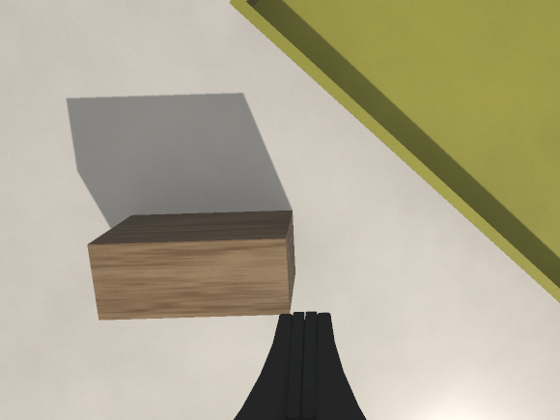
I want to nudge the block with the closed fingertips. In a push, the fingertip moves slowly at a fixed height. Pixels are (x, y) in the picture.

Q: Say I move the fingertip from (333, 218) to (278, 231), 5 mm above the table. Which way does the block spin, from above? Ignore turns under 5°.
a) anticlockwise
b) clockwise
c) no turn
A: c
